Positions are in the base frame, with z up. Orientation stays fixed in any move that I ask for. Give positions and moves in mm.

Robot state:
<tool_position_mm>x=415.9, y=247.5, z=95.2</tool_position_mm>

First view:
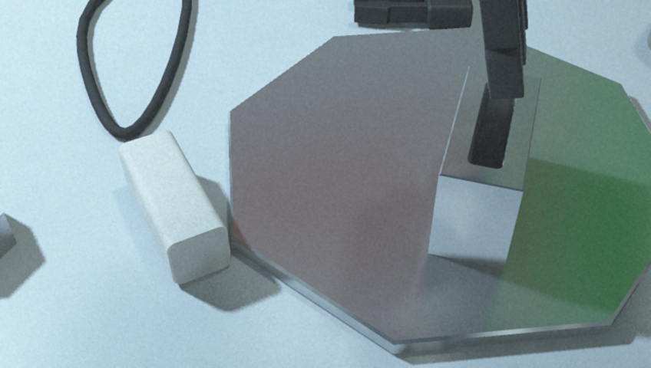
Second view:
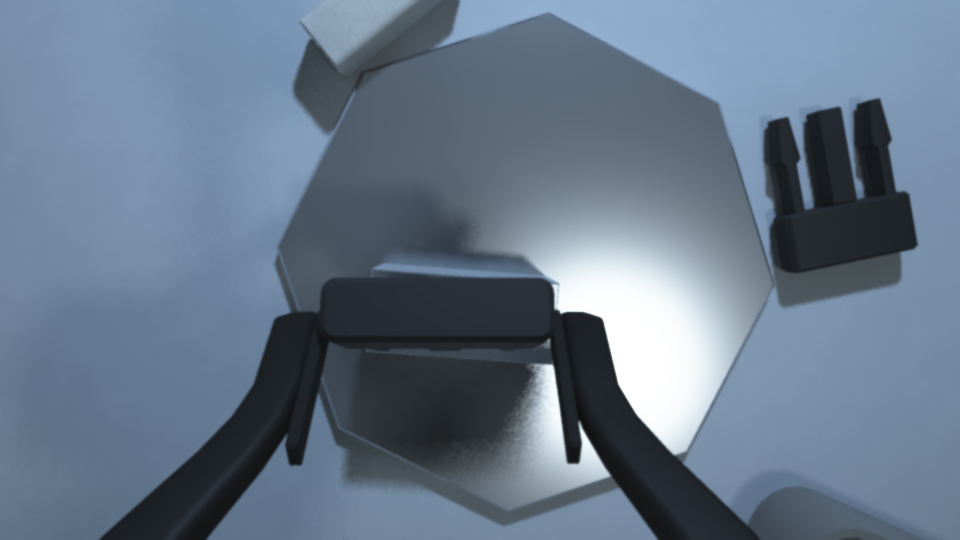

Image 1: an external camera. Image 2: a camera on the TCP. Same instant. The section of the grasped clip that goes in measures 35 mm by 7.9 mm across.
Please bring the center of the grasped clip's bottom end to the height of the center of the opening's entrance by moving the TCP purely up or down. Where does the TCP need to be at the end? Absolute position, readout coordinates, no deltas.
x=415.9, y=247.5, z=71.0
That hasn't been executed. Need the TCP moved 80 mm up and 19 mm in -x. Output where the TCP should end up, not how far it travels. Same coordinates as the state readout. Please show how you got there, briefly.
Now at x=415.9, y=247.5, z=95.2
Move by x=-19.0, y=0.0, z=80.0
x: 415.9 - 19.0 = 396.9
y: 247.5 + 0.0 = 247.5
z: 95.2 + 80.0 = 175.2
So: x=396.9, y=247.5, z=175.2
